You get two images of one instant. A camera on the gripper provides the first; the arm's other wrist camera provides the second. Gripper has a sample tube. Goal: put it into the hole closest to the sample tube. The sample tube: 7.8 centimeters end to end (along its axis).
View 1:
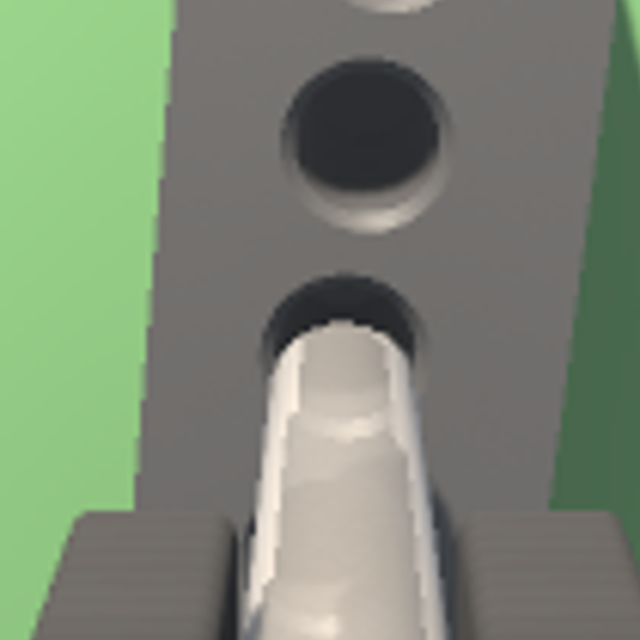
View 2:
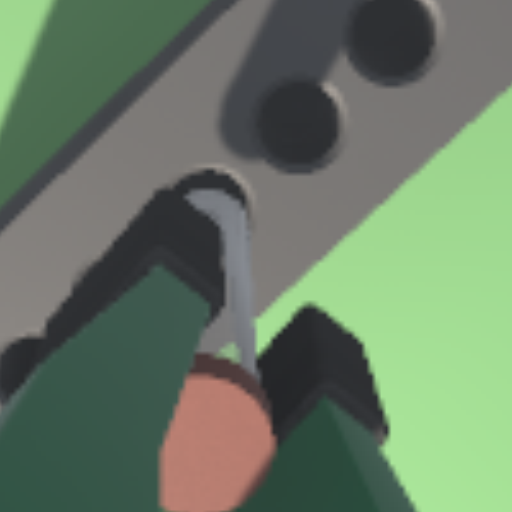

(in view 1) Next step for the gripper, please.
It's lined up and straight, so slide it straight in.

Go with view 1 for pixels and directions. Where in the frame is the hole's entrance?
(345,357)

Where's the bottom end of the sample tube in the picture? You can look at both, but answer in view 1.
(343,389)

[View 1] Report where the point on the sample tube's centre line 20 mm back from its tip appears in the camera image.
(344,486)

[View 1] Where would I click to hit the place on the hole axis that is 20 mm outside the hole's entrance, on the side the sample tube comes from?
(345,445)

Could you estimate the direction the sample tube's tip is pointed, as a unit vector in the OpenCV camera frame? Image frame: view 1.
[-0.01, -0.19, 0.98]

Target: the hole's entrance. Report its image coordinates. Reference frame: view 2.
(208,211)

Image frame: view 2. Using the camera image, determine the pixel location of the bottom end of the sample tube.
(208,227)

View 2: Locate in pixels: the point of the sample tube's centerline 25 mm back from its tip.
(205,279)

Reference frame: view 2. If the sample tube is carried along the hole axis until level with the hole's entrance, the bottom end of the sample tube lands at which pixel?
(208,213)

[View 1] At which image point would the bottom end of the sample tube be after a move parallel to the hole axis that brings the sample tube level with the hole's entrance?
(343,355)

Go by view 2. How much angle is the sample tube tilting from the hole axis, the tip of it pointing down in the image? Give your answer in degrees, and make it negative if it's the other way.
0
